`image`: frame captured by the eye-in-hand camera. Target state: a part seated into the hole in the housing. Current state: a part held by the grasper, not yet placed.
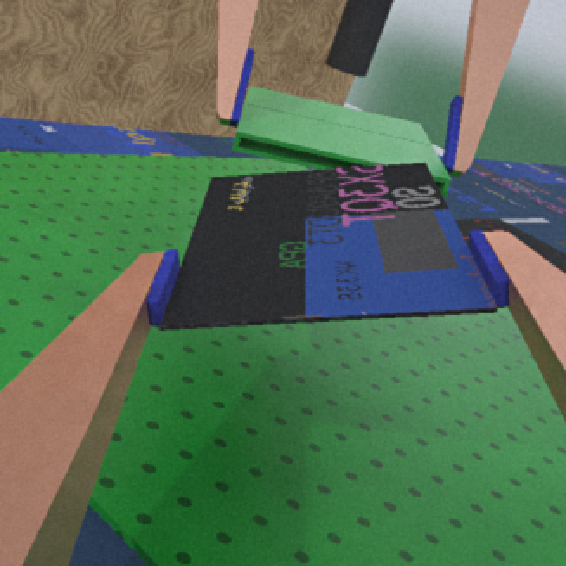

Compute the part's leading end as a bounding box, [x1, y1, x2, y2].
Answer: [217, 162, 420, 179]
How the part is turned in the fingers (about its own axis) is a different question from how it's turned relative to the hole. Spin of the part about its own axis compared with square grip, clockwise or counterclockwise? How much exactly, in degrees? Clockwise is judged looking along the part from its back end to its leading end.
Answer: 0°
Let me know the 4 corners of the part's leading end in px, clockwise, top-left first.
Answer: (217, 176), (420, 162), (420, 165), (217, 179)
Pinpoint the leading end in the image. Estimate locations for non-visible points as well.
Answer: (317, 171)
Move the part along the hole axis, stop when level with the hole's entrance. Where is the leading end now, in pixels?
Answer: (316, 158)
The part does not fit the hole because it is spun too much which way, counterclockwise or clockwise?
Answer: counterclockwise
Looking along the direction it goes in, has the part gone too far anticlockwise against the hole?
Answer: Yes
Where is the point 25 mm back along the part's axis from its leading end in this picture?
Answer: (319, 201)
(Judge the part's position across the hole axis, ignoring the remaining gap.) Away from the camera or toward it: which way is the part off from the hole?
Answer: toward
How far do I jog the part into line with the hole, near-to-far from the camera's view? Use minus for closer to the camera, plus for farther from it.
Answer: +2 mm
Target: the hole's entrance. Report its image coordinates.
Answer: (341, 164)
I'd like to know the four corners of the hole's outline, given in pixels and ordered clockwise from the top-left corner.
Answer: (240, 137), (445, 183), (442, 192), (238, 146)
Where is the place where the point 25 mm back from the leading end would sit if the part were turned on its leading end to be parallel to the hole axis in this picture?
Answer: (319, 202)
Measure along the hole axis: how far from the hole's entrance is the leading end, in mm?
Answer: 12 mm
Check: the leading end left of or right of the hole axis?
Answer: left
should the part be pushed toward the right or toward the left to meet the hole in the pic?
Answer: toward the right
